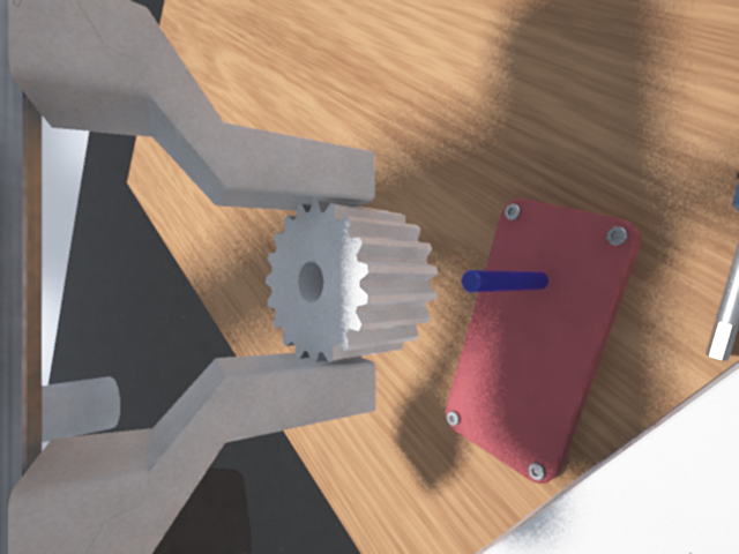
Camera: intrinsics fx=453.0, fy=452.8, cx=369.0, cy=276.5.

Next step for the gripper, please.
It's lined up and straight, so slide it straight on.
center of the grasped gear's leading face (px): (380, 281)
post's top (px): (469, 281)
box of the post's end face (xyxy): [462, 272, 477, 289]
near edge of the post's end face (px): (477, 281)
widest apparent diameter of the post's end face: 17 px
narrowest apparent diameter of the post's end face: 15 px
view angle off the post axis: 32.3°
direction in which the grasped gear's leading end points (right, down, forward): [0.70, 0.00, 0.71]
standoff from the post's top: 36.4 mm
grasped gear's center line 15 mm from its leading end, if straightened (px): (329, 281)
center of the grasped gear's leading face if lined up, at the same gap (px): (380, 282)
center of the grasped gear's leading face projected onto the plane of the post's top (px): (469, 280)
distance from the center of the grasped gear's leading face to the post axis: 0.2 mm
